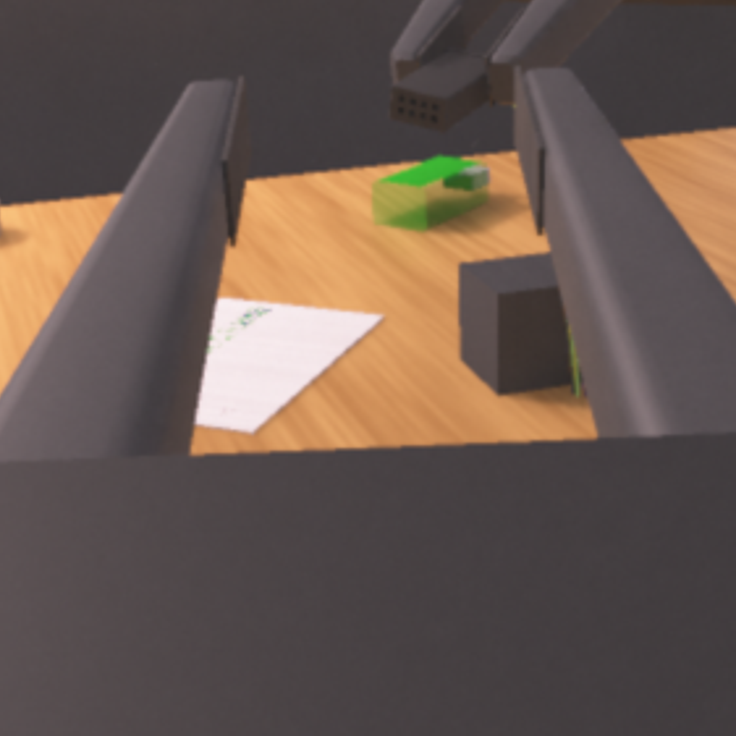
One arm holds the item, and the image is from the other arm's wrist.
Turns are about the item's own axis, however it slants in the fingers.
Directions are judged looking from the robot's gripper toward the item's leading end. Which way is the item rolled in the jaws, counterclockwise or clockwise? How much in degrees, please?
Counterclockwise, 10°
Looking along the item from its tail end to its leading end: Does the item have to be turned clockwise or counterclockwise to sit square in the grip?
Clockwise
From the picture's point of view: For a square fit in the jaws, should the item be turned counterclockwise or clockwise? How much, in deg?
Counterclockwise, 10°
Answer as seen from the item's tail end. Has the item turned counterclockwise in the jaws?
Yes
